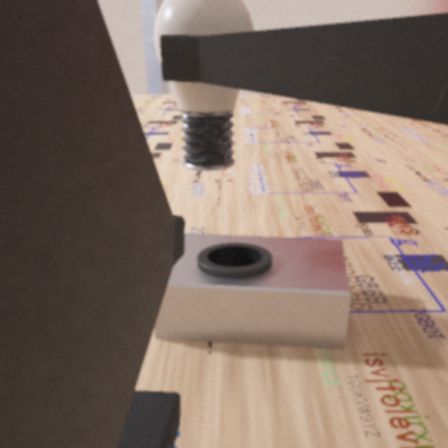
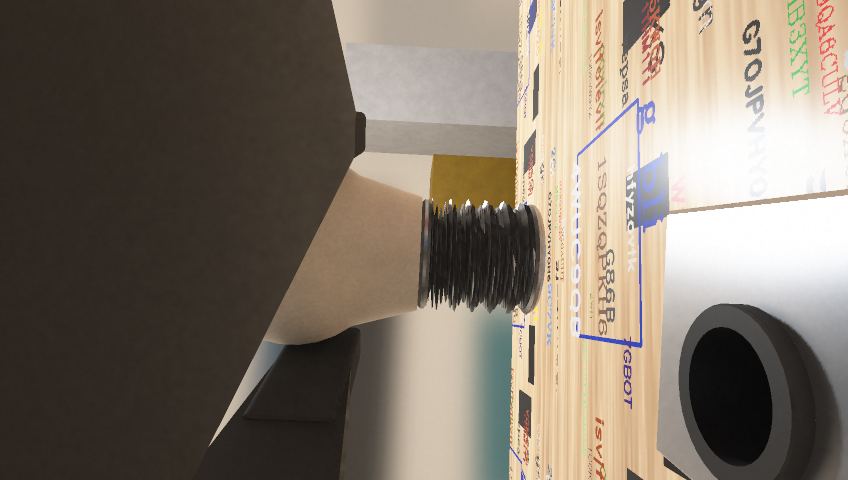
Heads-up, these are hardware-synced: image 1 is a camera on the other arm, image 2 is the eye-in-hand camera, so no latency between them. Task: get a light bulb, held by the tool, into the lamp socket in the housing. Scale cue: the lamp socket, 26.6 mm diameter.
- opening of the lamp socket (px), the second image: (725, 394)
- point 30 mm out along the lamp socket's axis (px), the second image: (576, 387)
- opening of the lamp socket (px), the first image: (234, 256)
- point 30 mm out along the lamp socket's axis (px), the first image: (234, 193)
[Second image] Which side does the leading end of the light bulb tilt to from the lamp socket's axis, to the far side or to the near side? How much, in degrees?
0.0 degrees
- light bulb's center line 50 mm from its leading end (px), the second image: (314, 248)
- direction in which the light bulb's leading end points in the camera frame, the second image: [1.00, 0.05, 0.02]
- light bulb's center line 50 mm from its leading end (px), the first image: (205, 49)
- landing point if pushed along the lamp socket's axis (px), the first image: (211, 236)
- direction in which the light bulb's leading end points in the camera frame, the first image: [0.00, 0.87, 0.50]
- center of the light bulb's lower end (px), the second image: (532, 258)
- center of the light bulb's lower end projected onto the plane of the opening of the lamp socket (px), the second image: (688, 266)
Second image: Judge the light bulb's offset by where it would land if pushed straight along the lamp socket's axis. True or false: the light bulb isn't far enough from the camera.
False
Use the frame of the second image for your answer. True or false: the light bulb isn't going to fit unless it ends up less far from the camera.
True
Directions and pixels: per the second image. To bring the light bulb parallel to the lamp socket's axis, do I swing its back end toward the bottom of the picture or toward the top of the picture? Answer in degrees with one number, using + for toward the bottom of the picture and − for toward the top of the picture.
0.0
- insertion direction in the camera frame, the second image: [1.00, 0.05, 0.02]
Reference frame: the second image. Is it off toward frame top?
Yes
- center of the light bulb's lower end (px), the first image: (208, 165)
